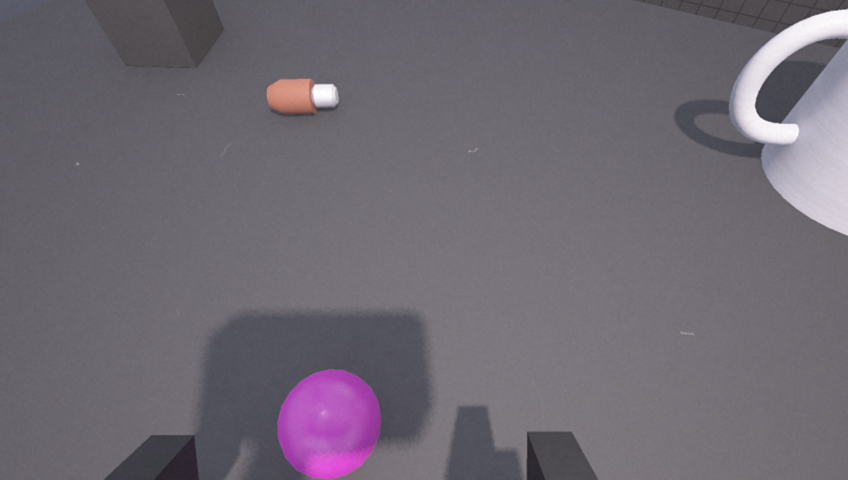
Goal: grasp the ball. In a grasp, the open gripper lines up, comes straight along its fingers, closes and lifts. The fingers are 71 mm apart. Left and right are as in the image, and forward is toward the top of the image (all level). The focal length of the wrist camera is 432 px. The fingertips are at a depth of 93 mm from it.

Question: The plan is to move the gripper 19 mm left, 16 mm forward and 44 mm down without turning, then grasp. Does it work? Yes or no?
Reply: Yes

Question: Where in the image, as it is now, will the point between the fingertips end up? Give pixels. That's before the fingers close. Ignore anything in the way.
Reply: [326, 432]

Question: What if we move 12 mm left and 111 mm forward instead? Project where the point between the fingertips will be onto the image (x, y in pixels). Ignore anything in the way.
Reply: [353, 129]

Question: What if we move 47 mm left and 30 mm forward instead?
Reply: [191, 335]

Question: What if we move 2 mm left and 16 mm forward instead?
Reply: [359, 389]

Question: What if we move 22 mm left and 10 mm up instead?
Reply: [244, 455]
